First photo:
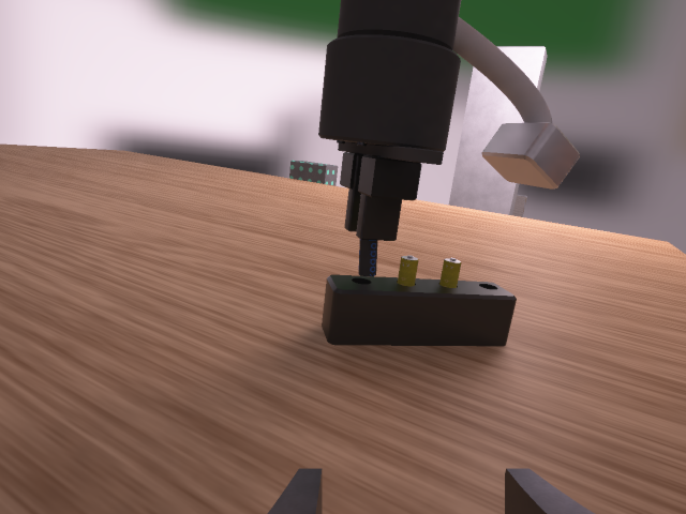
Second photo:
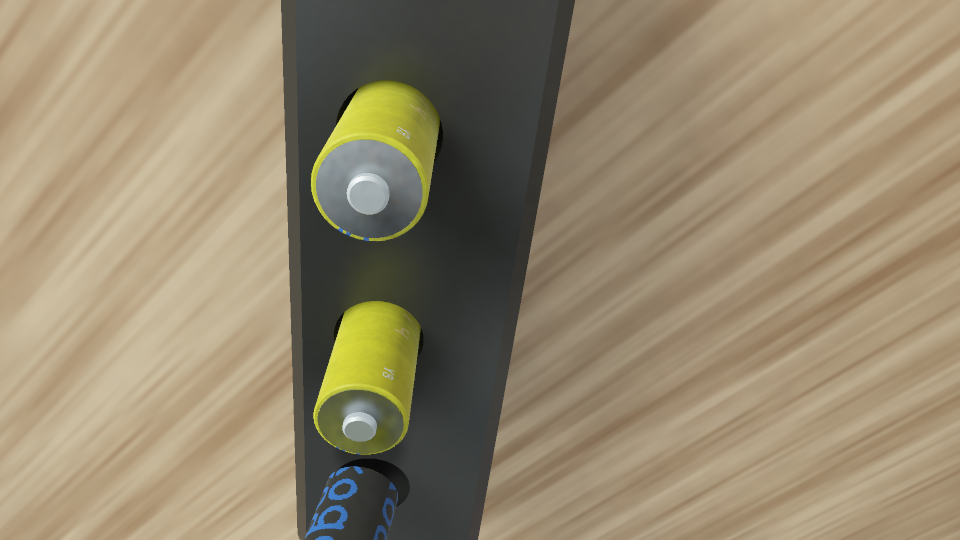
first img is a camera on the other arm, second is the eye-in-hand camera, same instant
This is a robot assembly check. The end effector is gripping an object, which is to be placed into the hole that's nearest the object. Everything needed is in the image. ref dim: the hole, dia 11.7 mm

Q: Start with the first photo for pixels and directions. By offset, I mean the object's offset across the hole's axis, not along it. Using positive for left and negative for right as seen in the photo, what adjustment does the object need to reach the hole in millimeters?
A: +2.9 mm

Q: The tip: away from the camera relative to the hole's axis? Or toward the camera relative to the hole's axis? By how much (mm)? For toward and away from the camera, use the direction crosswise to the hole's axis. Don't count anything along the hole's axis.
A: away, 1.7 mm

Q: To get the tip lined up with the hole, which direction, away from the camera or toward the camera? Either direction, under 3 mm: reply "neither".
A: neither

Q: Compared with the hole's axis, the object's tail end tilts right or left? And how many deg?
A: left, 5 degrees

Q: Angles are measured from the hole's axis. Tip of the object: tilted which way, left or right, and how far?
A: 5° to the right

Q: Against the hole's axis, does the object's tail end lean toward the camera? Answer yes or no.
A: no

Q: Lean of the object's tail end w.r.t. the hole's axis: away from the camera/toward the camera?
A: away

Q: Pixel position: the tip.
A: (367, 275)

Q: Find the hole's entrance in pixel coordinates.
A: (361, 281)

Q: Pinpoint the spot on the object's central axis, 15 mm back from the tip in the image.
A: (368, 249)

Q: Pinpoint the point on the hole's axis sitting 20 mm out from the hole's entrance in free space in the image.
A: (365, 248)

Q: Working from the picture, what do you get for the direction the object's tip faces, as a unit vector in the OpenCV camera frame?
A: [-0.03, 0.99, 0.15]

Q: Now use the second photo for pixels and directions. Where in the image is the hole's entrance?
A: (371, 486)

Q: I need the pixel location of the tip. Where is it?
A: (363, 489)

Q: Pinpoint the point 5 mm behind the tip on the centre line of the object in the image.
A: (353, 518)

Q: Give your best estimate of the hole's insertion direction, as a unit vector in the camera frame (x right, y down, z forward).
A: [0.00, -0.50, 0.86]

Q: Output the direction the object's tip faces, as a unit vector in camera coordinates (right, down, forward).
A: [0.13, -0.54, 0.83]

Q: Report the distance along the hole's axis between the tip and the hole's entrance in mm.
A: 3.6 mm

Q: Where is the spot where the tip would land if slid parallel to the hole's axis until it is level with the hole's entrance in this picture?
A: (366, 470)

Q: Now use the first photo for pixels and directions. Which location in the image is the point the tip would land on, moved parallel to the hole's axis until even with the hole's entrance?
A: (366, 280)

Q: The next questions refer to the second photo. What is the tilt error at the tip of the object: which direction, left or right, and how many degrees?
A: Right, 7°

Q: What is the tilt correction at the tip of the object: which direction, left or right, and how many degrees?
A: Left, 7°
